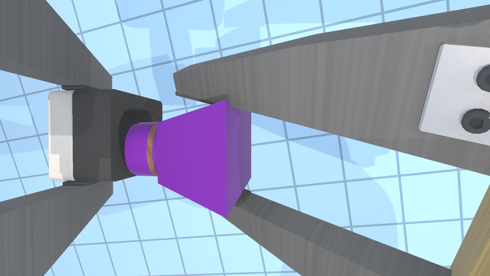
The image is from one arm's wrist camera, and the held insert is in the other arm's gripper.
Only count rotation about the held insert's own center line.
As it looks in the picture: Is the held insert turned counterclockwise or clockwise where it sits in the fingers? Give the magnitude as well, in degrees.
29 degrees clockwise
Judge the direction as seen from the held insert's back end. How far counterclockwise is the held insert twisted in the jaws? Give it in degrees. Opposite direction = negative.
-29
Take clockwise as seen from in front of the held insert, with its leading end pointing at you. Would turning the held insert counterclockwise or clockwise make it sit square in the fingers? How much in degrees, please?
29 degrees clockwise
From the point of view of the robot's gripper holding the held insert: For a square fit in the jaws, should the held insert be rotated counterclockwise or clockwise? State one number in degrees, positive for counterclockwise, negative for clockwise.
29
